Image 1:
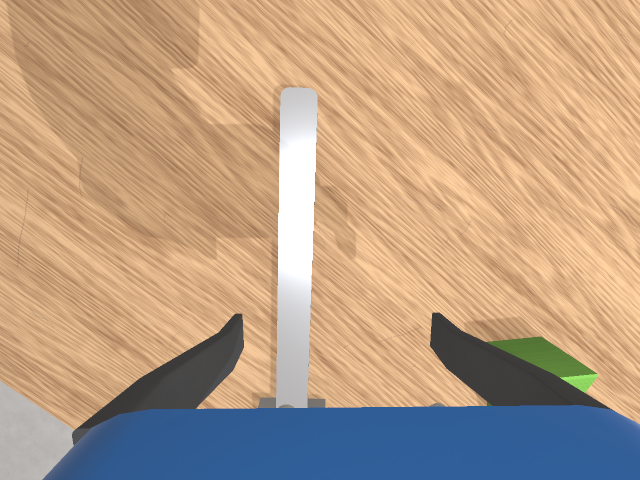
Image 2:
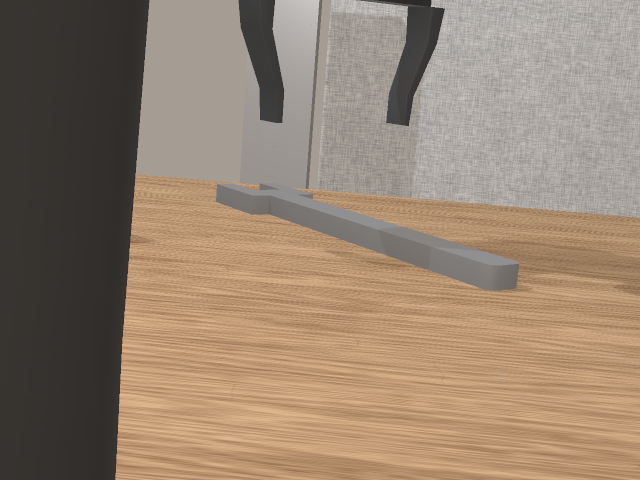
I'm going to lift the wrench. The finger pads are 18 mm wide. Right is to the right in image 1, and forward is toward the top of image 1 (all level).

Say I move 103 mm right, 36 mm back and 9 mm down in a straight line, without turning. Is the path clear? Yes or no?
Yes
